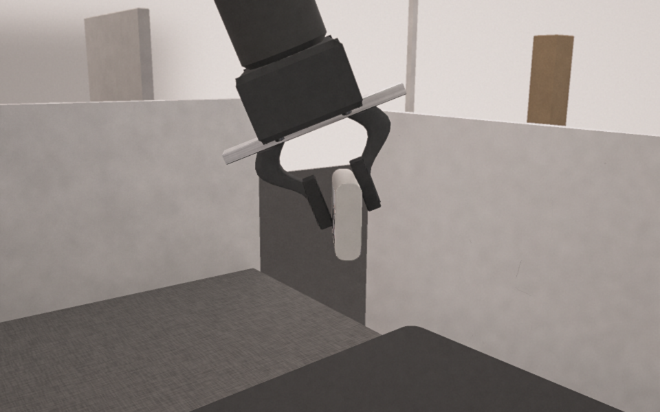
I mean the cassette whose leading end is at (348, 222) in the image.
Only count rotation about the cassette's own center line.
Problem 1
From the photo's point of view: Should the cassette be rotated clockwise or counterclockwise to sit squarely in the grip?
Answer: counterclockwise
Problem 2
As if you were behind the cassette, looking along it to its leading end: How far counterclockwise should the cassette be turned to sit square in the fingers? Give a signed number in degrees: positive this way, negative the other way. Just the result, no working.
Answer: -22
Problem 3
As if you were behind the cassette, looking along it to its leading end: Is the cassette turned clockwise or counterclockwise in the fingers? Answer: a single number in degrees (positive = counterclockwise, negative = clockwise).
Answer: 22
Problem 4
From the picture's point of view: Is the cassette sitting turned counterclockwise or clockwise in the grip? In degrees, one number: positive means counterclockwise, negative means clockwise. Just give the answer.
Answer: -22
